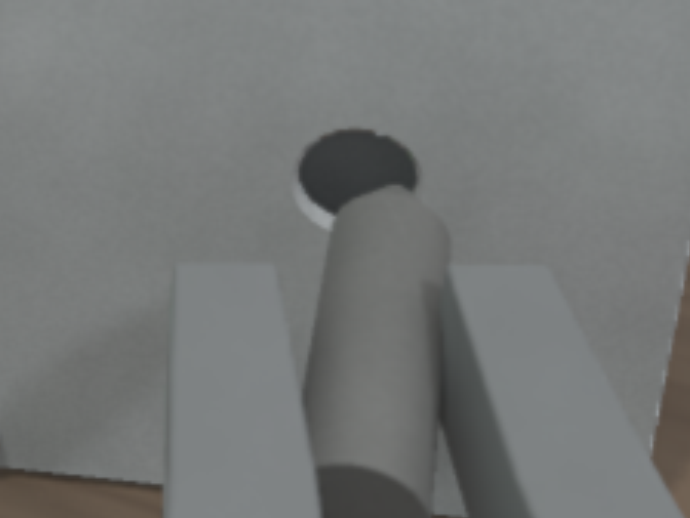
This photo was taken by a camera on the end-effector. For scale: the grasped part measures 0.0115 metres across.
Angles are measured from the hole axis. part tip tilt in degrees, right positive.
6
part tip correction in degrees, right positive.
-6
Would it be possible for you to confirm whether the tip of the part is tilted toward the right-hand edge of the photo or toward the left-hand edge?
It is tilted toward the right-hand edge.
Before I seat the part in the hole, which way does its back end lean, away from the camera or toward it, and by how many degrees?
Away from the camera, by 2 degrees.
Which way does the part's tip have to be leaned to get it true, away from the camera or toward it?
Away
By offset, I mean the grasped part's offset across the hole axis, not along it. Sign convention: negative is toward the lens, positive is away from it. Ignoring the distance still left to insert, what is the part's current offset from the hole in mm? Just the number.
-5.1
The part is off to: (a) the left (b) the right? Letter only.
b
